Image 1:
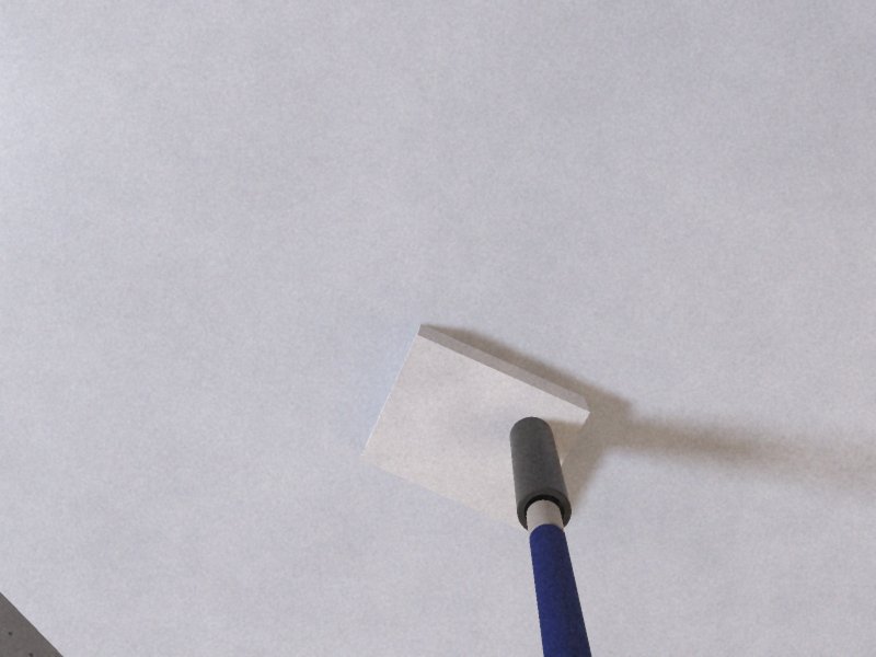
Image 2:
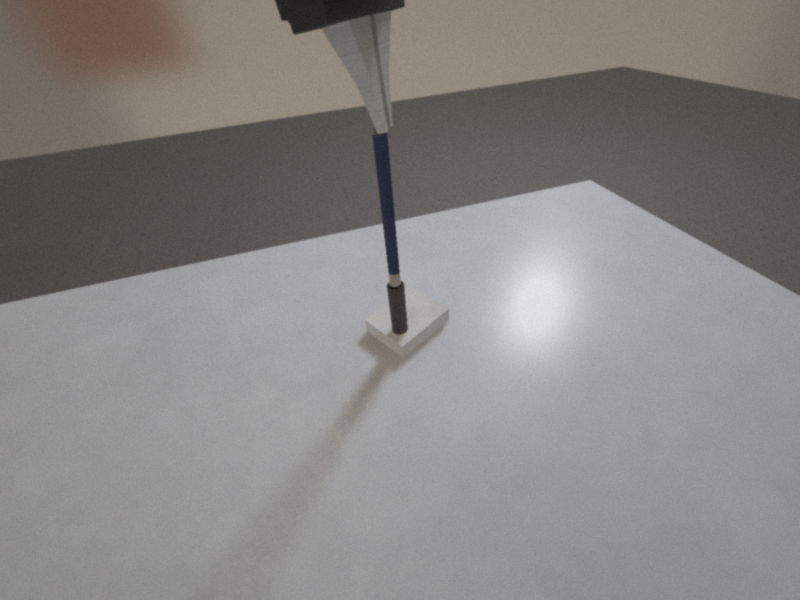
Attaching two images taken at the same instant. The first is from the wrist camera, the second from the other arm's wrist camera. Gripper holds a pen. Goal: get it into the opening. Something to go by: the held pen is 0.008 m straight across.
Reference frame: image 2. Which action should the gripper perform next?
It's lined up and straight, so push it straight in.
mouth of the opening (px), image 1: (544, 512)
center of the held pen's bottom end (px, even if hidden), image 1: (543, 513)
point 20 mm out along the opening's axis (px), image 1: (552, 560)
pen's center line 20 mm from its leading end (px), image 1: (551, 561)
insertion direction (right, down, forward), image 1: [0.06, -0.25, 0.97]
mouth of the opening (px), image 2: (395, 284)
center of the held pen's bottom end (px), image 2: (395, 284)
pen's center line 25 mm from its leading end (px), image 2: (392, 255)
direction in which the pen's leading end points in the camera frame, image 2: [0.07, 0.74, 0.66]
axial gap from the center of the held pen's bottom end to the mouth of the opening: 0.2 mm
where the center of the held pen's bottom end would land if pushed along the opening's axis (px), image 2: (395, 284)
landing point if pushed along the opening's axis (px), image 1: (543, 513)
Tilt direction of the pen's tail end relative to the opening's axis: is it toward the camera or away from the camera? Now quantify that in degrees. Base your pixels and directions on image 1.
0°
